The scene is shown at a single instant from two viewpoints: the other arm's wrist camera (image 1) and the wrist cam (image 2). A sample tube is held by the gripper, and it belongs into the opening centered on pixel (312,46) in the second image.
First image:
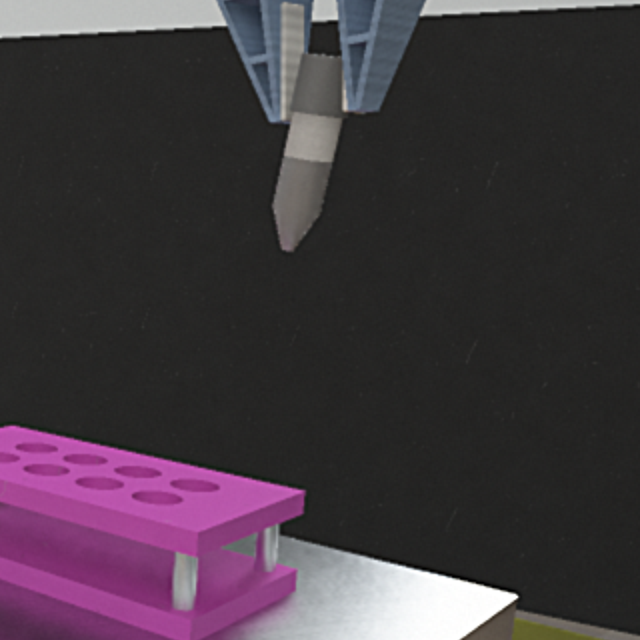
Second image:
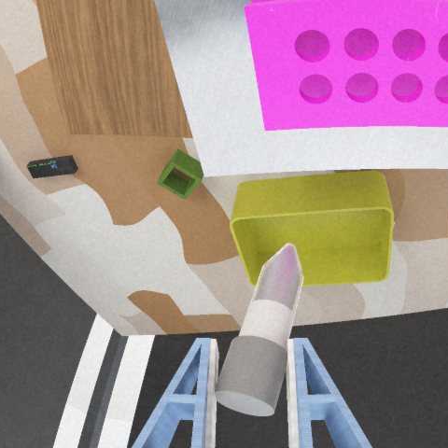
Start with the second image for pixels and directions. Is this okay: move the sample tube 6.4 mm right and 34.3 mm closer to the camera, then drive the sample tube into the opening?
No. Tilt the sample tube's back end 10 degrees right, pivoting on its tip. Then make that move, and slide it straight in.
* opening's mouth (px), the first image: (157, 497)
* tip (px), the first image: (287, 249)
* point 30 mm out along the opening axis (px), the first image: (166, 365)
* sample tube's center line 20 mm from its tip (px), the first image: (307, 162)
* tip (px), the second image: (290, 246)
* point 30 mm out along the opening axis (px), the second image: (316, 81)
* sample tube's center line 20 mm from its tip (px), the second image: (272, 310)
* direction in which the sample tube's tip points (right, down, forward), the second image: [0.27, -0.72, 0.64]
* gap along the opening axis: 54.7 mm
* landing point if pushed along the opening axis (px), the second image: (295, 135)
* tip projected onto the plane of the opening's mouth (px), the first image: (267, 479)
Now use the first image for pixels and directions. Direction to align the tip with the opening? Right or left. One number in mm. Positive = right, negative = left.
-24.1
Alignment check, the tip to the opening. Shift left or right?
left
